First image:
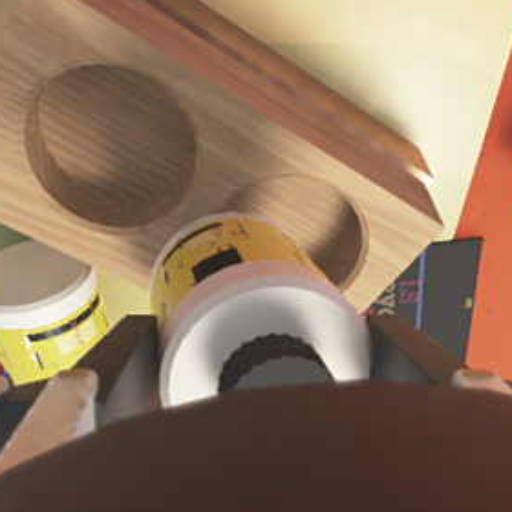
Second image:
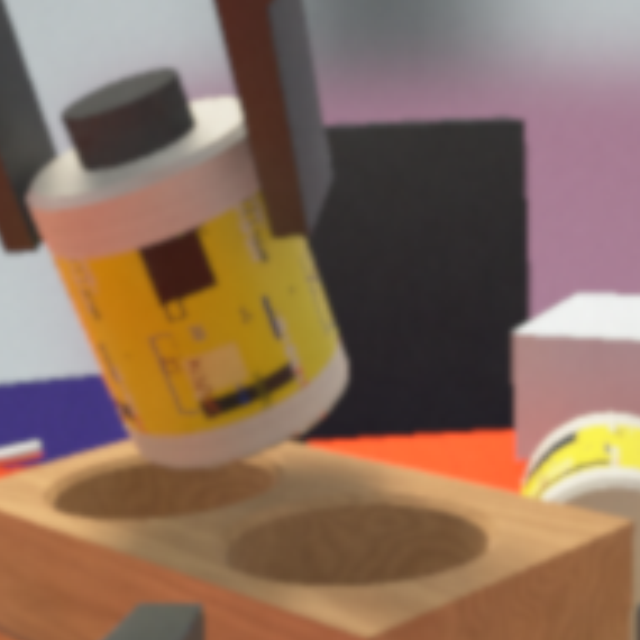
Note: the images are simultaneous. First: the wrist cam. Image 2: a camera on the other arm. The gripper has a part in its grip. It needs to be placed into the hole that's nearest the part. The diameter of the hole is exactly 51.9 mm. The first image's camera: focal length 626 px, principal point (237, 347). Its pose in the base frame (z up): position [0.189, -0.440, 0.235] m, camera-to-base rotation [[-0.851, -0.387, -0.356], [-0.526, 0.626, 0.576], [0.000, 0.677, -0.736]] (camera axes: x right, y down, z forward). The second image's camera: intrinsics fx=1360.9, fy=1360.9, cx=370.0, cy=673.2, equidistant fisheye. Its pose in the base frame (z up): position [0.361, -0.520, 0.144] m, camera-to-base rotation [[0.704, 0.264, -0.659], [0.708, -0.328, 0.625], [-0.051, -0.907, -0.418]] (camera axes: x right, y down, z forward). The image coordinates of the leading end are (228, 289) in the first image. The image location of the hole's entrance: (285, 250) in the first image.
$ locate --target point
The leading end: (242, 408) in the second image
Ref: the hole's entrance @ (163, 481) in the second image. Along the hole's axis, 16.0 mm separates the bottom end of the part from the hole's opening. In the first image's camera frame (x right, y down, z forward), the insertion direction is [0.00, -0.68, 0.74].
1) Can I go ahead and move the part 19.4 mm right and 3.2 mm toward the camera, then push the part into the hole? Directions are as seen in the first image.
No. Tilt the part's tail end 10.4° left and 17.4° away from the camera, pivoting on its leading end. Then make that move, and push it straight in.
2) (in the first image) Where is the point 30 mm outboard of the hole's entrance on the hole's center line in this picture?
(291, 306)
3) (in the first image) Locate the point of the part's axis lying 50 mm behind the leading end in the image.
(258, 355)
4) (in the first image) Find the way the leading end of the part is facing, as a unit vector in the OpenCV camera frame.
[-0.16, -0.41, 0.90]
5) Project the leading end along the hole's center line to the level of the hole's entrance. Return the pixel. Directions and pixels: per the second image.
(247, 476)
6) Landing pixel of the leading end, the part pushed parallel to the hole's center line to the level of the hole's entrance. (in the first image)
(228, 260)
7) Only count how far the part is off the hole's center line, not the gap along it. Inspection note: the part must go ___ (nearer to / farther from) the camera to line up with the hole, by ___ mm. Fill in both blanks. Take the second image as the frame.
Farther from, 3.1 mm
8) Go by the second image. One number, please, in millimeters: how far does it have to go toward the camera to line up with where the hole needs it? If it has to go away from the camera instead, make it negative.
-3.1 mm
